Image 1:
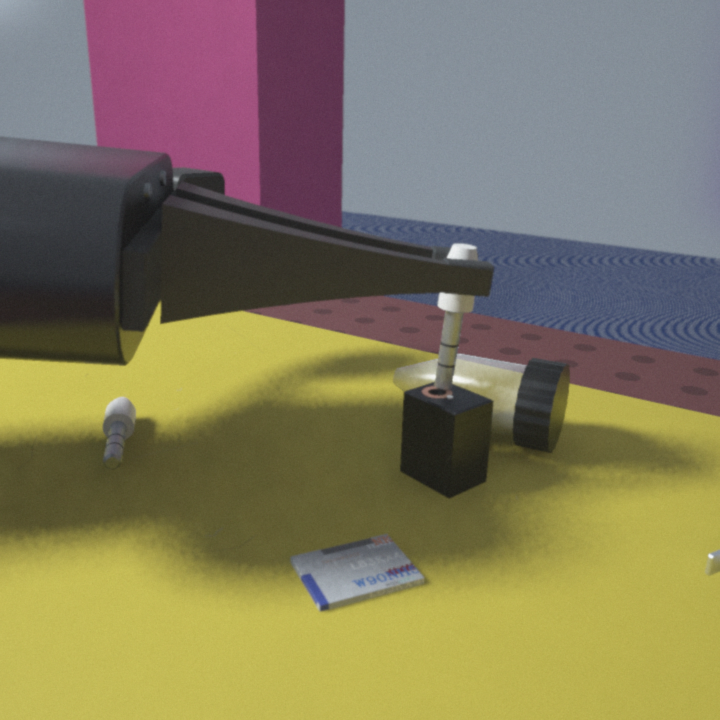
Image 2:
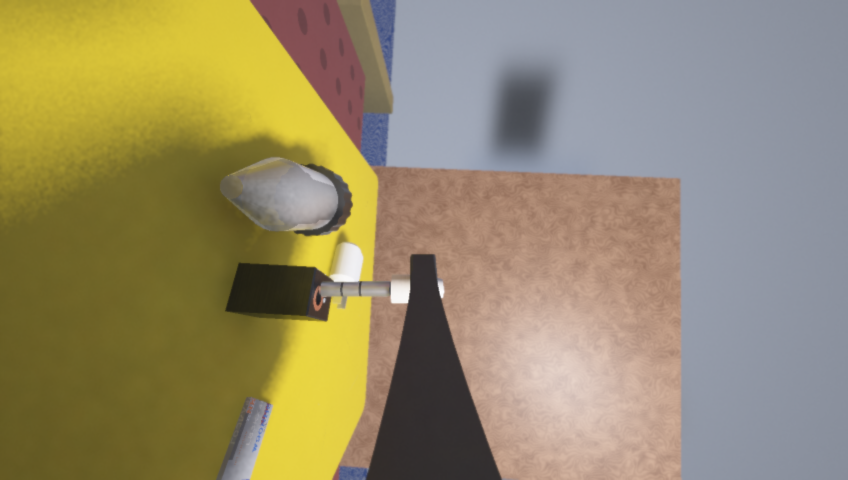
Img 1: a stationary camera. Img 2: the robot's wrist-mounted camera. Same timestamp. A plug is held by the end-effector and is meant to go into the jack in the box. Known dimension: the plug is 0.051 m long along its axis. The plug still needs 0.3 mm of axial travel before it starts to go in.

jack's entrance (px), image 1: [437, 392]
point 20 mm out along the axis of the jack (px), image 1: [440, 338]
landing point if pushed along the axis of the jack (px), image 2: [319, 289]
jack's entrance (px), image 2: [318, 297]
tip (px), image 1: [442, 388]
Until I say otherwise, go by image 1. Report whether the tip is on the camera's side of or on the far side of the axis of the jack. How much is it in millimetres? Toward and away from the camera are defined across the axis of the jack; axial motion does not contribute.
far side, 3.1 mm
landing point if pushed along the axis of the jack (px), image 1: [442, 389]
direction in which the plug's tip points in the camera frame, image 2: [-1.00, 0.00, -0.03]
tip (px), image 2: [320, 289]
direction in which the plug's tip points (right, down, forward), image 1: [-0.11, 0.94, 0.33]
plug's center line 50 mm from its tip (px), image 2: [439, 288]
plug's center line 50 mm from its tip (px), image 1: [464, 250]
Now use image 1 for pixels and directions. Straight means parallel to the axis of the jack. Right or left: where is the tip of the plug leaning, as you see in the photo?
left
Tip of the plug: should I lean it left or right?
Right.
